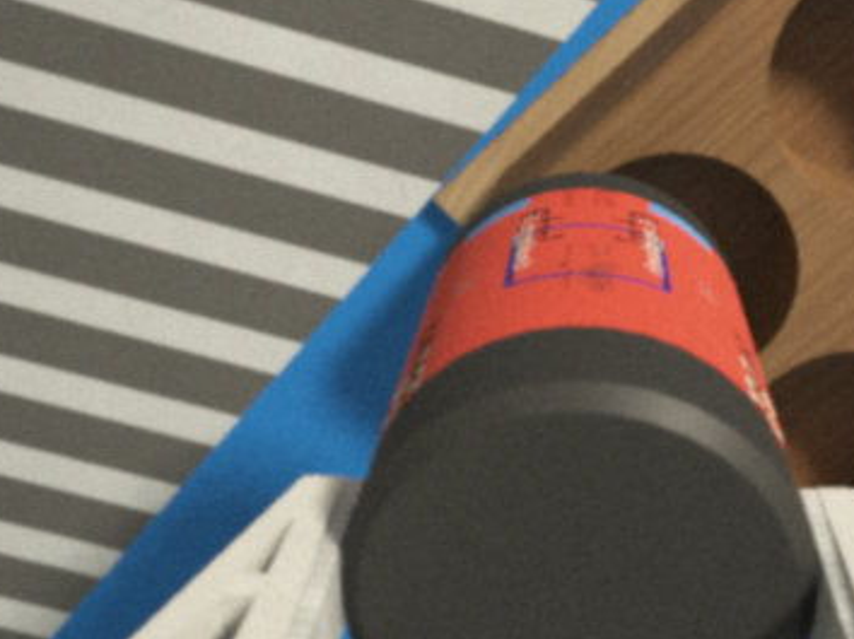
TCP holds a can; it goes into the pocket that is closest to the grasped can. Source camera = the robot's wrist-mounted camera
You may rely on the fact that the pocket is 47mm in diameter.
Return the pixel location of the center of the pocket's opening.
[673, 274]
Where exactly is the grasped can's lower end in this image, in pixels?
[584, 313]
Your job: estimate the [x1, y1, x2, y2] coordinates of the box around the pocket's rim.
[549, 152, 799, 387]
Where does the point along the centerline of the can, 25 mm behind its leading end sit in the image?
[582, 384]
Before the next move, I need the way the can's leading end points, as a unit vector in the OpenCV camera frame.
[0.02, -0.39, 0.92]
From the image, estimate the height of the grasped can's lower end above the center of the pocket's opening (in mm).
40 mm
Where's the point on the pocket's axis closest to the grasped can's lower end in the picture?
[688, 364]
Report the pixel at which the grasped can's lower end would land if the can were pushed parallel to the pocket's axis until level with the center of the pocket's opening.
[587, 232]
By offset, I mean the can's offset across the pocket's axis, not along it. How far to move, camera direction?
10 mm away from the camera.
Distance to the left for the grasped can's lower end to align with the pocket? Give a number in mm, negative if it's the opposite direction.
-15
